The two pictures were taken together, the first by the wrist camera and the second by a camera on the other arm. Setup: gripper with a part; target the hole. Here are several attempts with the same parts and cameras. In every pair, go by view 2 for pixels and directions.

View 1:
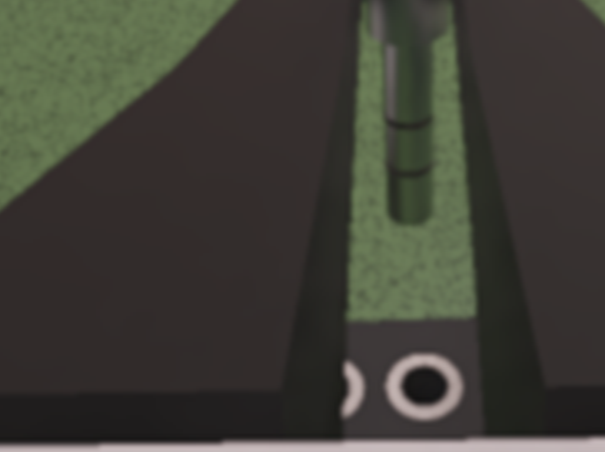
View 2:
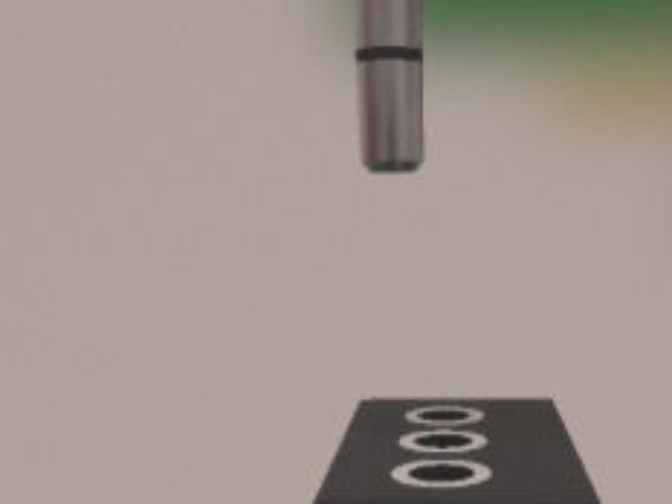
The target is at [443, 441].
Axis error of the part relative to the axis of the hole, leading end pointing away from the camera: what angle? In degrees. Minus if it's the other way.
0.0
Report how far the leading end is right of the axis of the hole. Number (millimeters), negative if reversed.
-4.9
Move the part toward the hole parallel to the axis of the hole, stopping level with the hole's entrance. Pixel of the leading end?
[401, 444]

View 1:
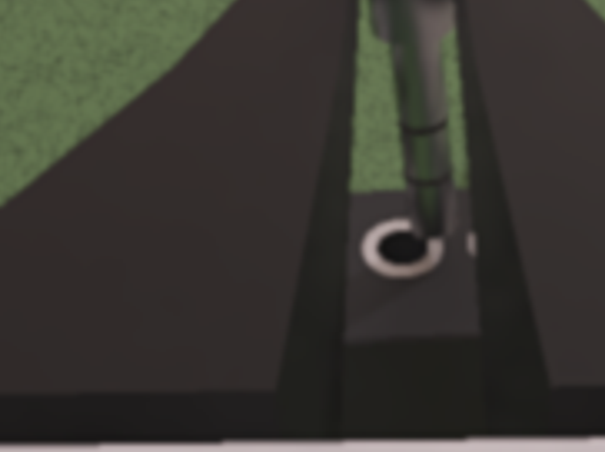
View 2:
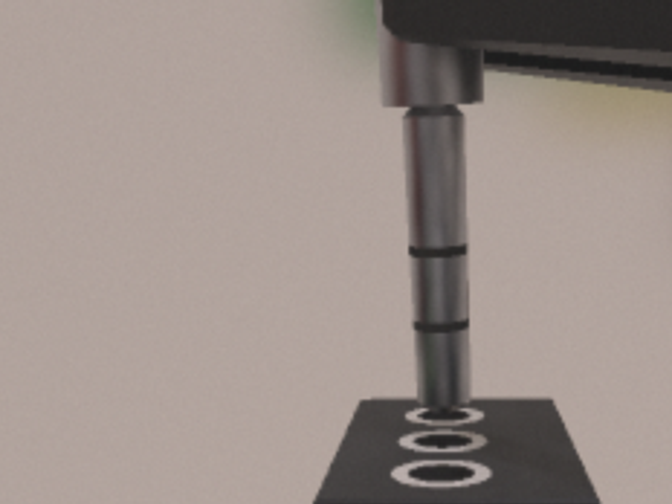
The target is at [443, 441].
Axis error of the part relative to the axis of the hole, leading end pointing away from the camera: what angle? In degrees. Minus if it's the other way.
4.4
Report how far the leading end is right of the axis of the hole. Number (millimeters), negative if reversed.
0.2
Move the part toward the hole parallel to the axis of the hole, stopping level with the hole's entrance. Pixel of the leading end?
[444, 433]

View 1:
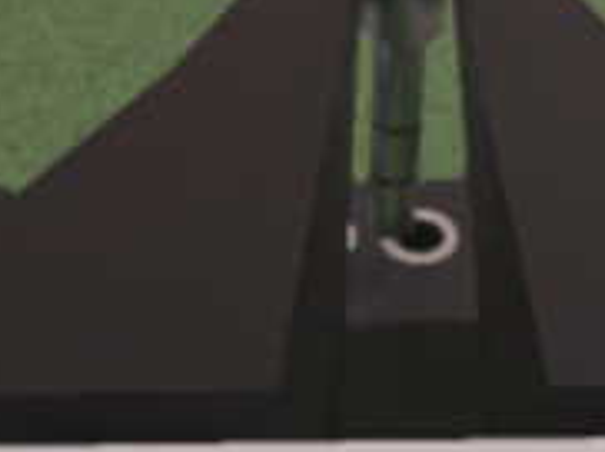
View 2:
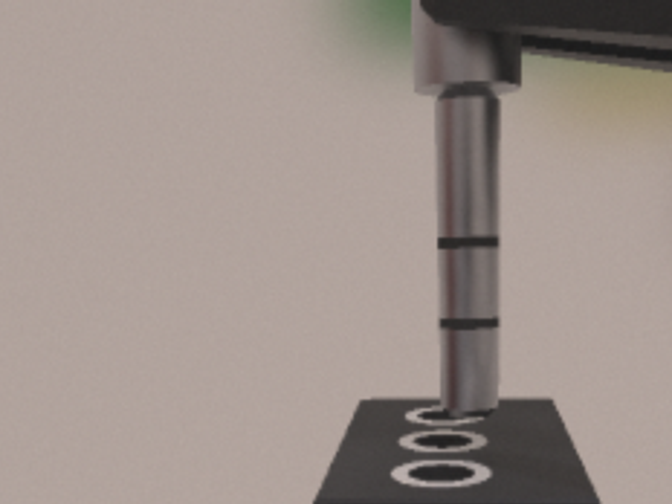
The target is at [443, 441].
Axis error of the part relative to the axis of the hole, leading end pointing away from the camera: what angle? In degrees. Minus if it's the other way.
-2.4
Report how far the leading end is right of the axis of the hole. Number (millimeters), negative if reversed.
3.0
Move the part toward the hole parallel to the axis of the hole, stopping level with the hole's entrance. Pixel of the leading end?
[469, 449]

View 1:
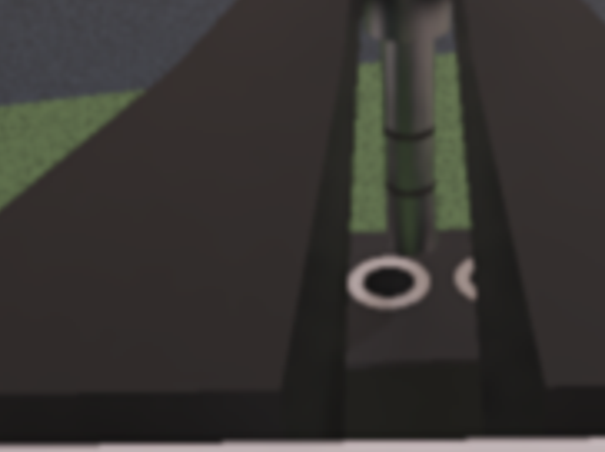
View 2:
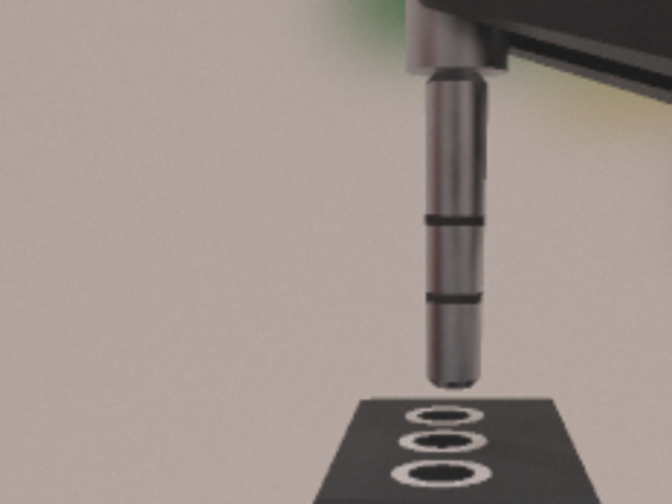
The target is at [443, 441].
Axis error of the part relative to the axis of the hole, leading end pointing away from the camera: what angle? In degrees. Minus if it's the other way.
0.2
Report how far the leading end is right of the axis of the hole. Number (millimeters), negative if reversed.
1.2
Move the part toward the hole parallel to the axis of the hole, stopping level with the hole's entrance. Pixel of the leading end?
[453, 435]

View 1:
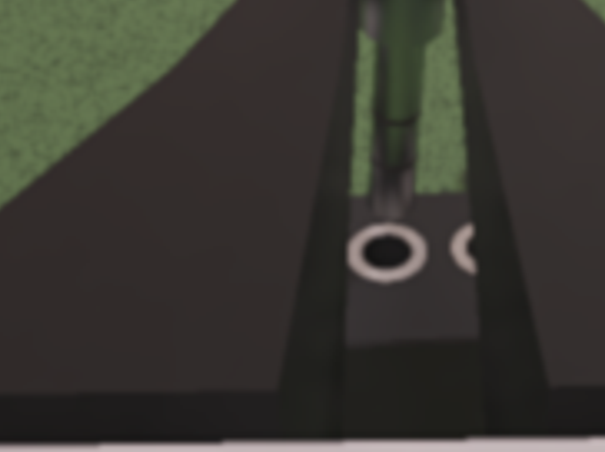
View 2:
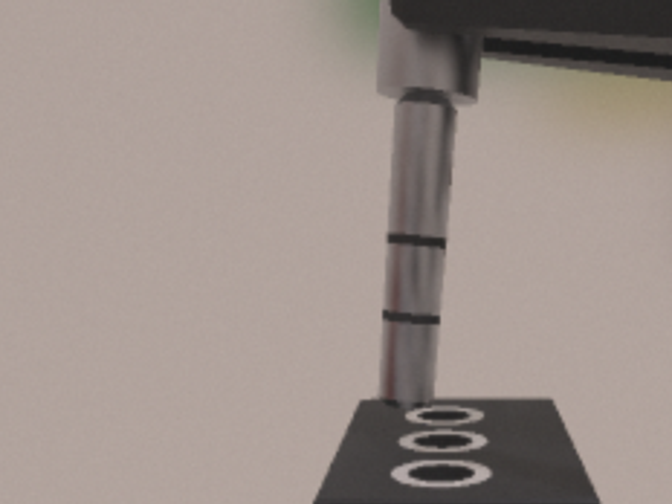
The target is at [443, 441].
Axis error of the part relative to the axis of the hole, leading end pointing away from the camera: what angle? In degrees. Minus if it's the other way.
-3.4
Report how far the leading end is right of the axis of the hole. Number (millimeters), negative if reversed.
-4.3
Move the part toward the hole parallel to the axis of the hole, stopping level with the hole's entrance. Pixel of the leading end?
[406, 440]

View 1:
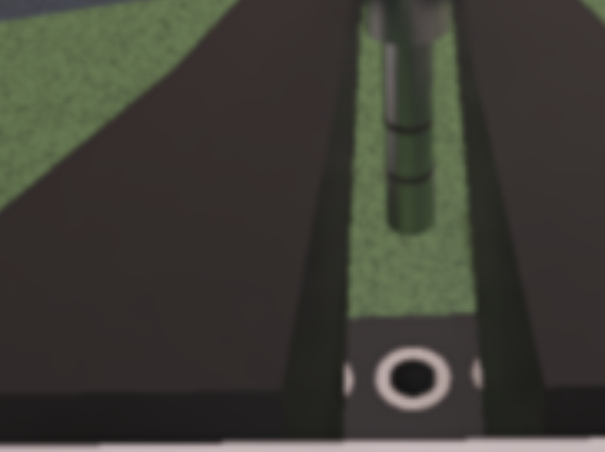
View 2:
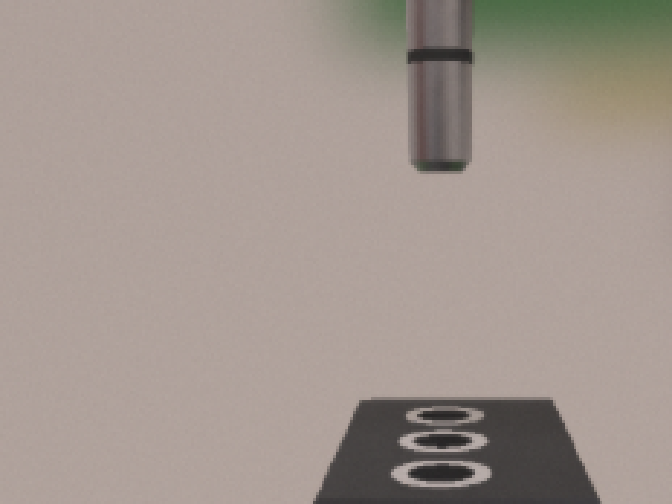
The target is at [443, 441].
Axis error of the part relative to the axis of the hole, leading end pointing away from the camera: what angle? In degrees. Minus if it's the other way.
0.0
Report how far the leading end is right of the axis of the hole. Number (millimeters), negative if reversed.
0.0
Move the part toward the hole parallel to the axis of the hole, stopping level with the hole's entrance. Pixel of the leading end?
[443, 441]
